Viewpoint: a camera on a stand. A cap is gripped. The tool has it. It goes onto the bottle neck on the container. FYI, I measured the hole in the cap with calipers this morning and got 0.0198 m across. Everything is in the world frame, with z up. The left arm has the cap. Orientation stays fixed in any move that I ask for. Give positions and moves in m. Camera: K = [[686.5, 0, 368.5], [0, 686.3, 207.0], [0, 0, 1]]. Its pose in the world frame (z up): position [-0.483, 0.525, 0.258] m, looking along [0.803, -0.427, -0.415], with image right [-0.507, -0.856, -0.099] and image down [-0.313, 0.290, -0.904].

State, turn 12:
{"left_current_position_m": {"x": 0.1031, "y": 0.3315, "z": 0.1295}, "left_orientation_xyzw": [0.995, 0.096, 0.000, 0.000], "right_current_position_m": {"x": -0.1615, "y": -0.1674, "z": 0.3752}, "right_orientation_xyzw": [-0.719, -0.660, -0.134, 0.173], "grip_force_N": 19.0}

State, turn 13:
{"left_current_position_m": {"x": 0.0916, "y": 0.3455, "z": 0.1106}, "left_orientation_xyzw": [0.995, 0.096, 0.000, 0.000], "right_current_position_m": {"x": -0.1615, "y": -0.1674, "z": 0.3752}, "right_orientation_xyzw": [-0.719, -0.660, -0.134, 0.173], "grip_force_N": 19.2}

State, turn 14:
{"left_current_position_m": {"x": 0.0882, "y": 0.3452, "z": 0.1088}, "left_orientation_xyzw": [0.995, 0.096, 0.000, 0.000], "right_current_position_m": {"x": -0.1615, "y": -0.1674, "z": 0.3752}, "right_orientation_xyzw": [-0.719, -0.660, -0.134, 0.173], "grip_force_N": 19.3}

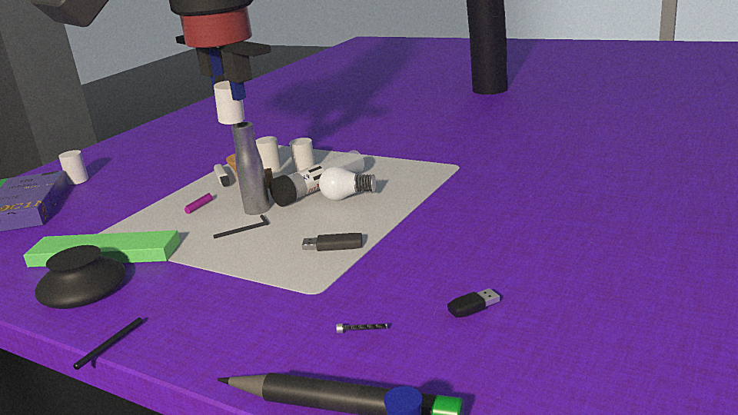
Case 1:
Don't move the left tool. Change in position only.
{"x": 0.0000, "y": 0.0000, "z": 0.0000}
